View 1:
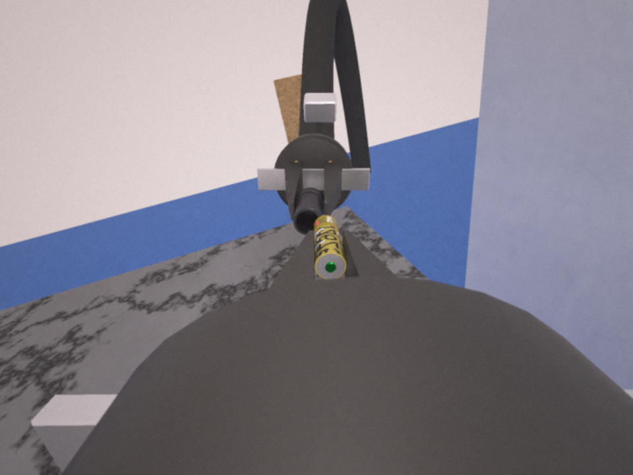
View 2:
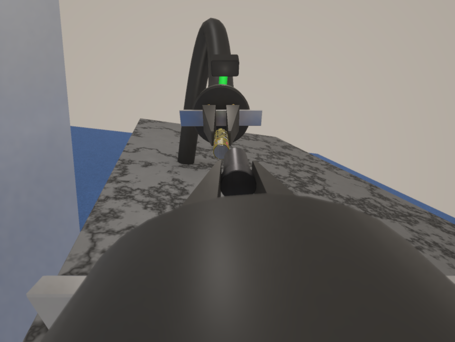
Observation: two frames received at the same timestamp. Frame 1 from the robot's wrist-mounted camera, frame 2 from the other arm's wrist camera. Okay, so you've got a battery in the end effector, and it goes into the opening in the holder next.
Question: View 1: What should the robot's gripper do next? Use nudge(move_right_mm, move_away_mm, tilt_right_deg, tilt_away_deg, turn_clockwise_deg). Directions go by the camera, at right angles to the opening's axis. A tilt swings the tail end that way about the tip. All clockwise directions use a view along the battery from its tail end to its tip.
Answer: nudge(-11.5, 2.6, -2, 2, 0)

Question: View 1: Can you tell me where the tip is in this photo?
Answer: (325, 226)

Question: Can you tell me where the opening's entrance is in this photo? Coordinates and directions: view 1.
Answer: (307, 222)

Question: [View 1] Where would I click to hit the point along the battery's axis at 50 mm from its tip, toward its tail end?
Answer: (330, 266)

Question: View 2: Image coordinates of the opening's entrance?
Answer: (235, 158)

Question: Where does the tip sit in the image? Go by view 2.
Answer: (221, 152)

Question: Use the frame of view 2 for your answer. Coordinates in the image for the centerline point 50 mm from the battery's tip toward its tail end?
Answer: (221, 134)

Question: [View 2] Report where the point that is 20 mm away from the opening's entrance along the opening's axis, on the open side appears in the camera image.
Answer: (234, 150)

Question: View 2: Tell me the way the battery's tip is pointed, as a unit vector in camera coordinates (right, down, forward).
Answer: [0.04, 0.45, -0.89]

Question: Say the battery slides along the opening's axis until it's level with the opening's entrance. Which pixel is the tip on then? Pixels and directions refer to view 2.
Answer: (221, 156)

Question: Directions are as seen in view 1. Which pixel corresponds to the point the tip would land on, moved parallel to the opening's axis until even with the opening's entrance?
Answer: (325, 219)
